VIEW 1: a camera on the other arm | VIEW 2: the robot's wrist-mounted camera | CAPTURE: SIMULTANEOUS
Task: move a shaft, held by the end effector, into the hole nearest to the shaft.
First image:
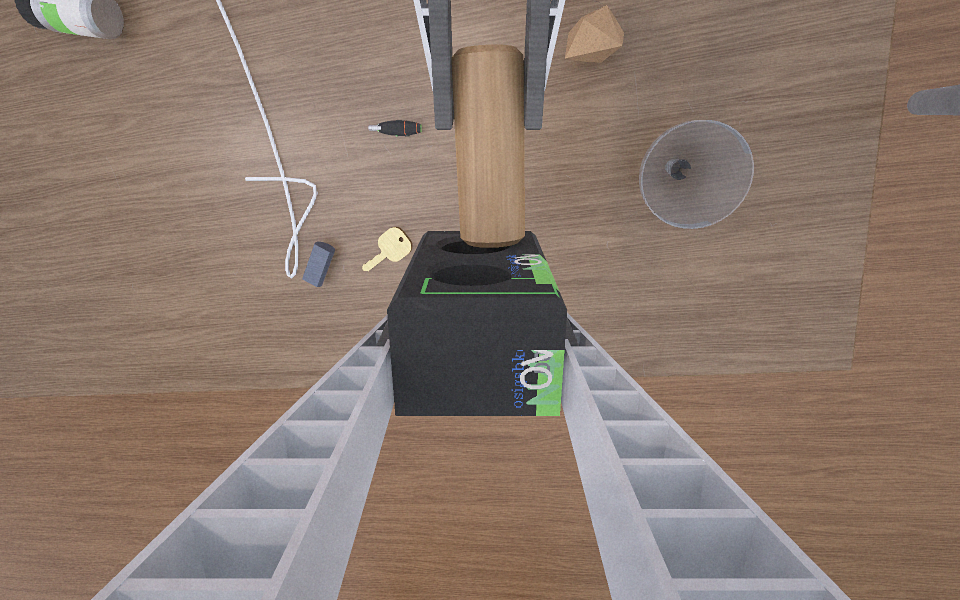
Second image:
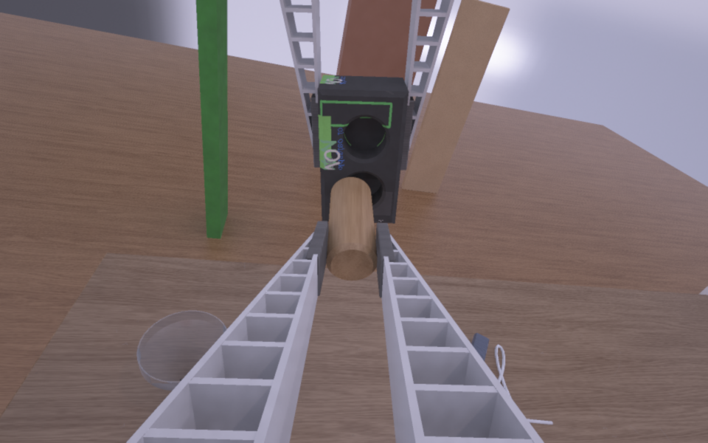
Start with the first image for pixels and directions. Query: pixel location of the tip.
x=492, y=241
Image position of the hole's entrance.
x=473, y=243
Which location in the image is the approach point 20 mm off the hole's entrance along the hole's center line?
x=473, y=182
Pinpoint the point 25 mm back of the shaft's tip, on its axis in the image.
x=490, y=163
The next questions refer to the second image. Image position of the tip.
x=350, y=192
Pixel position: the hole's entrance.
x=362, y=192
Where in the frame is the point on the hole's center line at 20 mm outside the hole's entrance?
x=362, y=211
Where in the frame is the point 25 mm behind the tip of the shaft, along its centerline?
x=351, y=220
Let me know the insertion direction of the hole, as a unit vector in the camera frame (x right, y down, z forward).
[0.02, -0.56, 0.83]
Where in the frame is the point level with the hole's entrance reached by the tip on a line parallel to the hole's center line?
x=350, y=192
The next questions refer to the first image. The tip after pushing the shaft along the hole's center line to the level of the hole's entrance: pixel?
x=492, y=243
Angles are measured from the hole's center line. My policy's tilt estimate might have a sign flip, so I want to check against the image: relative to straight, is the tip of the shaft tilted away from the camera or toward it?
The tip is tilted toward the camera.
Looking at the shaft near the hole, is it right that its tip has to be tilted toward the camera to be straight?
No
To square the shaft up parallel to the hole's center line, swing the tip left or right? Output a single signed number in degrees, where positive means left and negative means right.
2
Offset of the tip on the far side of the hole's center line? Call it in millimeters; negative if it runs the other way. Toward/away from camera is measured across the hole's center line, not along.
0.3
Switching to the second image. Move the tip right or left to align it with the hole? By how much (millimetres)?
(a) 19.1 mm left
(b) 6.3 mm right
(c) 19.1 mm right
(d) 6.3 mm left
b
